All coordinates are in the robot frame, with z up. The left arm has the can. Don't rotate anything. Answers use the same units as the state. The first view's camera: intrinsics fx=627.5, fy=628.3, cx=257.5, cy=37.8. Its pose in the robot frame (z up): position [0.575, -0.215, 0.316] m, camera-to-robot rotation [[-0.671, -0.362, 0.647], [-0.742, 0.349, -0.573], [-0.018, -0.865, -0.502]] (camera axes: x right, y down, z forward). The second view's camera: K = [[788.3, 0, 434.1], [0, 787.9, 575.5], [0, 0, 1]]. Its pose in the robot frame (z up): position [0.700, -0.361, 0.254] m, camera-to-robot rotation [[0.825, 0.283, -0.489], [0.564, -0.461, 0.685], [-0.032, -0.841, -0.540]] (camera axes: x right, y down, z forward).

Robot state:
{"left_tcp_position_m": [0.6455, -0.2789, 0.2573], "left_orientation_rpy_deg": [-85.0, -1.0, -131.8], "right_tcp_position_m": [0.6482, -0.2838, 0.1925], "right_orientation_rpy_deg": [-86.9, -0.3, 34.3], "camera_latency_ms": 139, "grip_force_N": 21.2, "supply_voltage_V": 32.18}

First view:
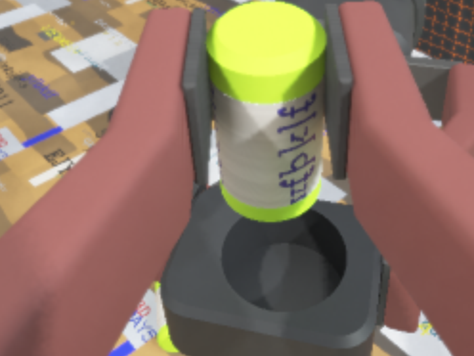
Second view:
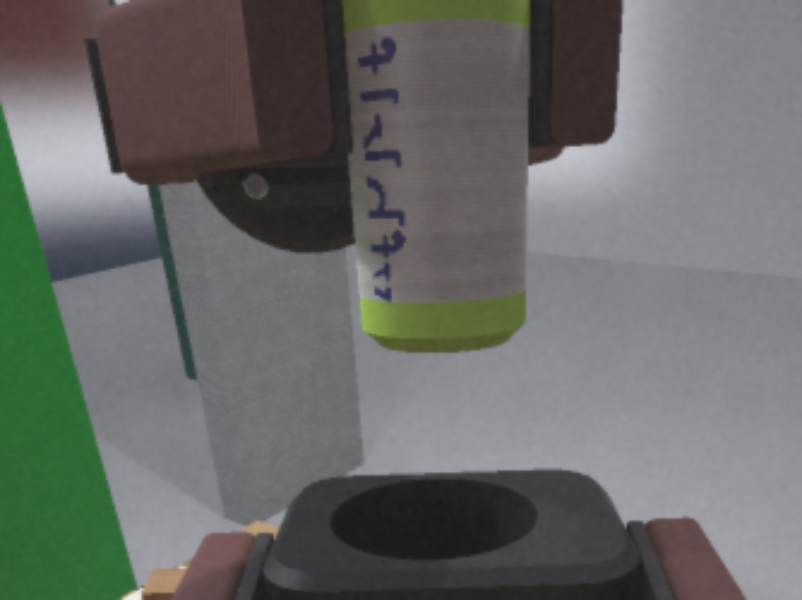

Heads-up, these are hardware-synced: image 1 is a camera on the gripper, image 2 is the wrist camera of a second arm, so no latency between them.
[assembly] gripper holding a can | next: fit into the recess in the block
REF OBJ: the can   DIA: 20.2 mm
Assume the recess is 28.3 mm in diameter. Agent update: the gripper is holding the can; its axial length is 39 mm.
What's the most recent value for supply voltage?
32.18 V
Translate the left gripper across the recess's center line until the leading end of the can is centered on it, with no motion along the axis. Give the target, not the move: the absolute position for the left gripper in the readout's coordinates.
[0.6444, -0.2812, 0.2574]
